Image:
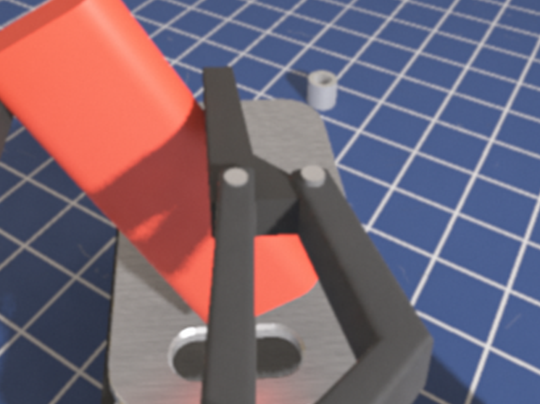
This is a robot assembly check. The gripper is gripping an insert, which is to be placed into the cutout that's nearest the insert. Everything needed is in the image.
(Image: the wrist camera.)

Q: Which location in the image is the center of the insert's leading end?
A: [260, 291]
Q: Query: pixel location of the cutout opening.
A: [236, 352]
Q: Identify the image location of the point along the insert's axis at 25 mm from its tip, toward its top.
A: [214, 235]
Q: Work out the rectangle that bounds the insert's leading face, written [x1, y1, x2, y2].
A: [205, 252, 319, 330]
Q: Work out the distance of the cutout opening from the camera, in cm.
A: 22.6 cm
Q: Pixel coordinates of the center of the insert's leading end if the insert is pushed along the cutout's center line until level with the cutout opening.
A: [259, 330]
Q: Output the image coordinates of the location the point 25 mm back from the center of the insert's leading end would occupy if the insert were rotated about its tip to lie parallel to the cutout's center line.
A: [263, 227]
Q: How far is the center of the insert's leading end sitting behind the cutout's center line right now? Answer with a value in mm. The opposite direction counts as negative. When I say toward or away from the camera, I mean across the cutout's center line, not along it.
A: 7
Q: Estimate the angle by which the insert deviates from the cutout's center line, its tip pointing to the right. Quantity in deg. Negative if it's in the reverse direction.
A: 31
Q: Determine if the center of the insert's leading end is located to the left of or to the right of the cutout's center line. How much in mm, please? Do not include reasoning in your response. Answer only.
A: 6 mm right
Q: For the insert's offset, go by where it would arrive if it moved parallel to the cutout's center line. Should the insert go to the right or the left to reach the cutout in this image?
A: The left
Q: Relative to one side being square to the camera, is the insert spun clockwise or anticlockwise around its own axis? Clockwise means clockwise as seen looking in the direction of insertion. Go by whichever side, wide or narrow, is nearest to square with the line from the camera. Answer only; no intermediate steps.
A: Clockwise
